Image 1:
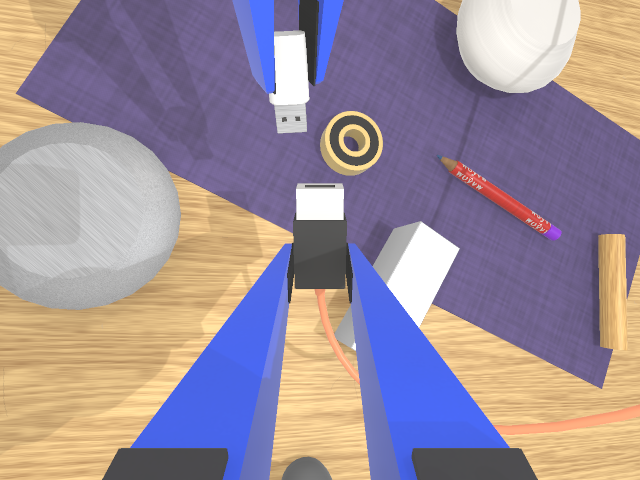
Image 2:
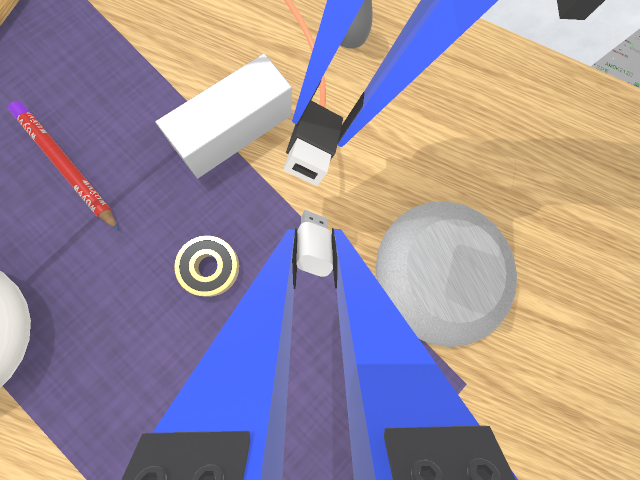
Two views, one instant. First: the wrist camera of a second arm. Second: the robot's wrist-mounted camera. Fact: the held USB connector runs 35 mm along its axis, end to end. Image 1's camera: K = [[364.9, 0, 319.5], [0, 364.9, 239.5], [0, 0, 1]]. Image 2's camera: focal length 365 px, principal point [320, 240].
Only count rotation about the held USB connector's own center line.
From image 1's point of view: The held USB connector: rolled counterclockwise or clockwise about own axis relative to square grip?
Clockwise
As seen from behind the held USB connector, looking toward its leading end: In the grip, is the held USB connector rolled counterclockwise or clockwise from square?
Clockwise
